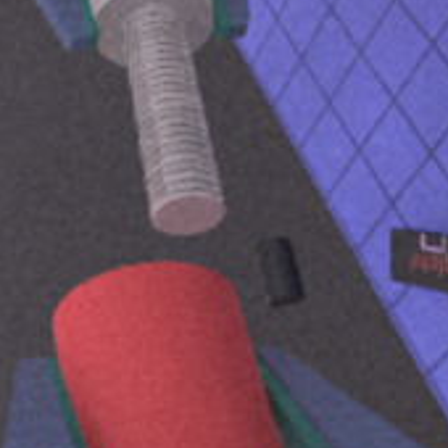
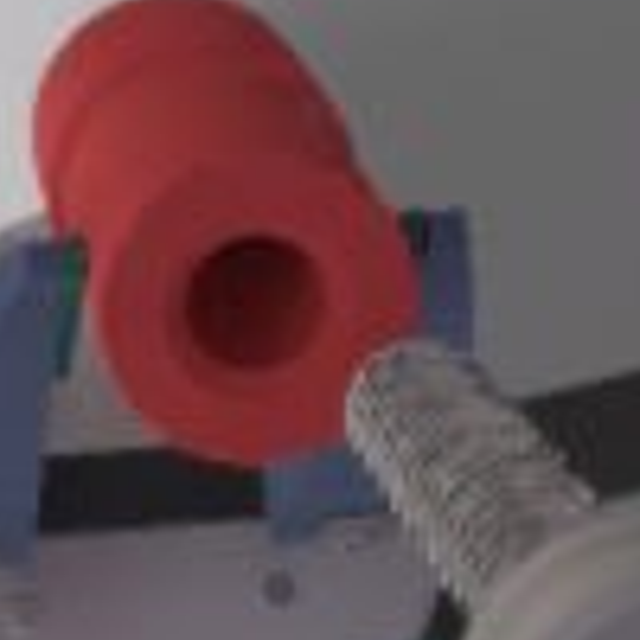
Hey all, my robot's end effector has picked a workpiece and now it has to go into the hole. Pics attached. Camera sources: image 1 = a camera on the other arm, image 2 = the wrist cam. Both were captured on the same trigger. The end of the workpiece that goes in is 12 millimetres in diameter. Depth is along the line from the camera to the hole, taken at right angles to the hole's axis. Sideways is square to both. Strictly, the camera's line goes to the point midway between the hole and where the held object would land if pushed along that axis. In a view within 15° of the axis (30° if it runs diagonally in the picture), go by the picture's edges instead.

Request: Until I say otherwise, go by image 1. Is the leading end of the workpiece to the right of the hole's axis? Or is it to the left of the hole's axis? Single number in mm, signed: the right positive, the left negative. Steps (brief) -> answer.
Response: Tip at (188, 215), hole at (143, 311)
Gap along the axis ≈ 15.0 mm
Pushed straight in, it lands at (210, 297)
Its miss has a component of 68.8 px to the right
Scale that way ≈ 6.75 px/mm
Offset = 68.8 / 6.75 = 10.2 mm
So: 10.2
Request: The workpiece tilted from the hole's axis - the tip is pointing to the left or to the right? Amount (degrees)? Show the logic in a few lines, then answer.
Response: Tip at (188, 215)
50 mm back along its center line: (148, 5)
If it were straight, that would be at (130, 6)
The difference has a component of 17.8 px to the right
At about 5.27 px/mm, that's 17.8 / 5.27 = 3.4 mm
Its rear end leans asin(3.4 / 50) = 4° that way, so its tip points to the left
So: left, 4°
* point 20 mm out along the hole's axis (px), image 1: (120, 205)
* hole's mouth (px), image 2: (260, 311)
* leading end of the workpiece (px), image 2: (415, 407)
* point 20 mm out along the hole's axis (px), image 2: (303, 403)
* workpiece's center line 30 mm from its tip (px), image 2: (549, 580)
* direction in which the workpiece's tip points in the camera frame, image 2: [-0.16, -0.22, 0.96]
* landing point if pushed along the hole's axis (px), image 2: (374, 338)
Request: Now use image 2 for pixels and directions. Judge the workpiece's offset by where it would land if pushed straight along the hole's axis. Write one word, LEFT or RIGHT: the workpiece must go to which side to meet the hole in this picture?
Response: LEFT
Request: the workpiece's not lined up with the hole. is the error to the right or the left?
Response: to the right
